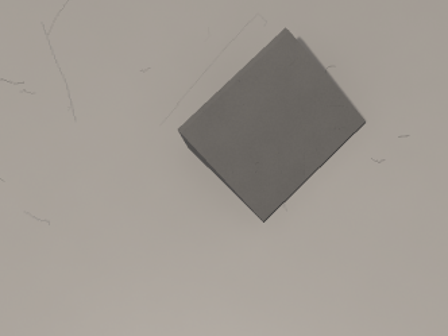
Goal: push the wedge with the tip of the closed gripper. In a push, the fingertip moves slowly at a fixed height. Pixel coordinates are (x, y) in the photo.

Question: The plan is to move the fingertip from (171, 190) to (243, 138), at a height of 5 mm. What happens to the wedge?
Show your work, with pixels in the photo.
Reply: In the photo, it goes mostly right.
The center of mass is at (264, 118). Projected to the push's height, it's at (265, 122).
The push's line passes through the center of mass.
Pushing right, through the center of mass, slides it with almost no turn.
Answer: It slides along with almost no turn.
